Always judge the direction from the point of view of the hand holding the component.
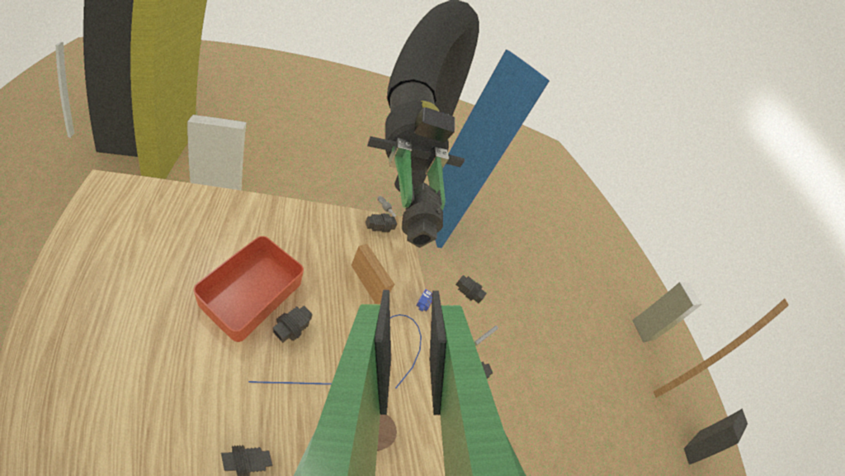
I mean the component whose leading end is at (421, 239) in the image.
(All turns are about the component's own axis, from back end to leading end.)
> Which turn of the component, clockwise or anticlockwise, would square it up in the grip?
Clockwise
